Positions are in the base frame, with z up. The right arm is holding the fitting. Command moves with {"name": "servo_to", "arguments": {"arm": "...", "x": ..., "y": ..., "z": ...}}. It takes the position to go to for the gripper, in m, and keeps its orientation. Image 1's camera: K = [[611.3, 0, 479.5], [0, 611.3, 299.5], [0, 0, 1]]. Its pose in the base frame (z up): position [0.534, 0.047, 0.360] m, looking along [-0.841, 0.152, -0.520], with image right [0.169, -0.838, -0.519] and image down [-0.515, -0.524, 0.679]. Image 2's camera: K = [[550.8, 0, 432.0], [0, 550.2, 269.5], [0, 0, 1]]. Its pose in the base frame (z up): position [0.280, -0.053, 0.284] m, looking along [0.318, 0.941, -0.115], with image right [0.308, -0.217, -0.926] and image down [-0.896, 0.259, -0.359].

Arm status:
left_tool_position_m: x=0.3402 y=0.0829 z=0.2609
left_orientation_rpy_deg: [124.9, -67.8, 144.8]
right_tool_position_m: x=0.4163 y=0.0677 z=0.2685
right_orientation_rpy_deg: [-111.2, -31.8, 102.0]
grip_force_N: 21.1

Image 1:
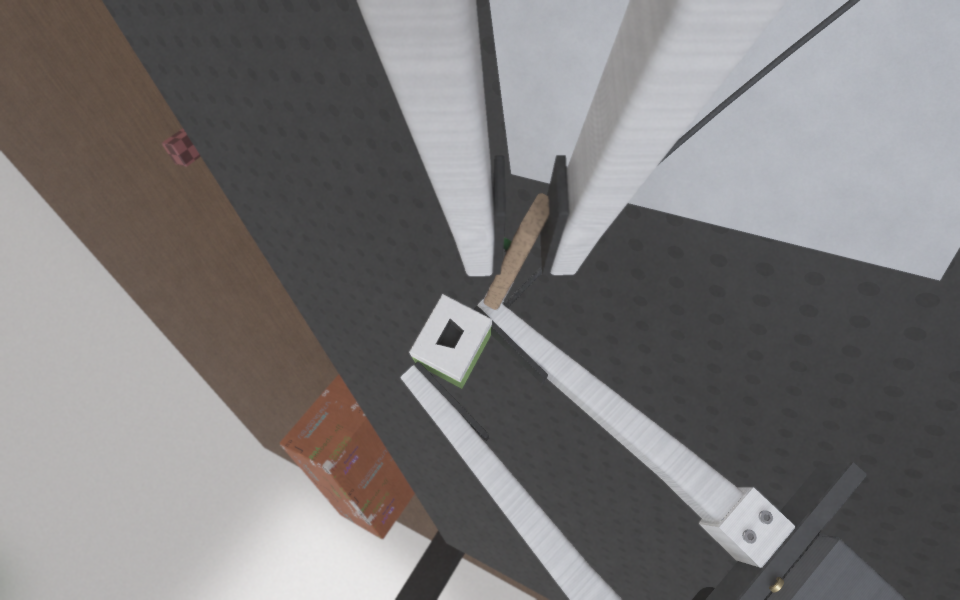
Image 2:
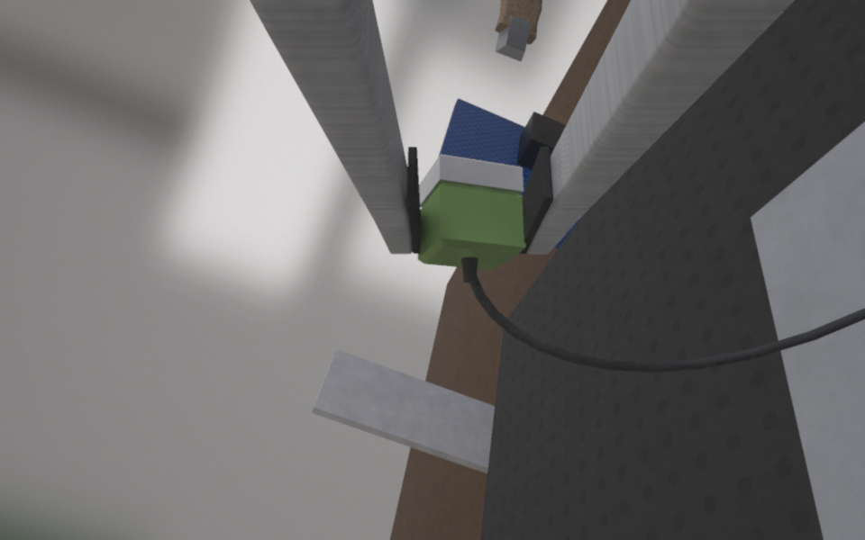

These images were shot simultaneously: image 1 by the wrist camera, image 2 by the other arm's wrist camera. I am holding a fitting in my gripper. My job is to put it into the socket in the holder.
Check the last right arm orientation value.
[-111.2, -31.8, 102.0]
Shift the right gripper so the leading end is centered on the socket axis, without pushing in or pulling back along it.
{"name": "servo_to", "arguments": {"arm": "right", "x": 0.4132, "y": 0.0780, "z": 0.2778}}
